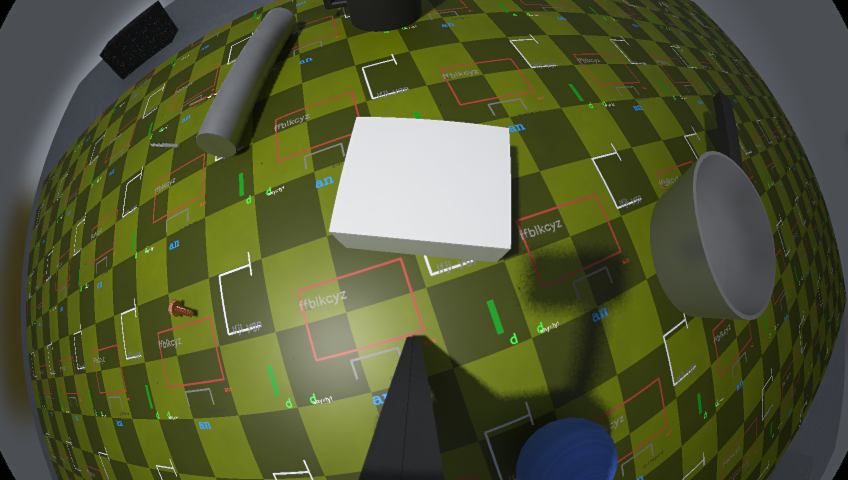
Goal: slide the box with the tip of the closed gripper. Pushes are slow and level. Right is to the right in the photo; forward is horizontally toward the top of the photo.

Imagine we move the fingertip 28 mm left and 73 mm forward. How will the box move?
It slides, and turns clockwise by about 15° (seen from above).
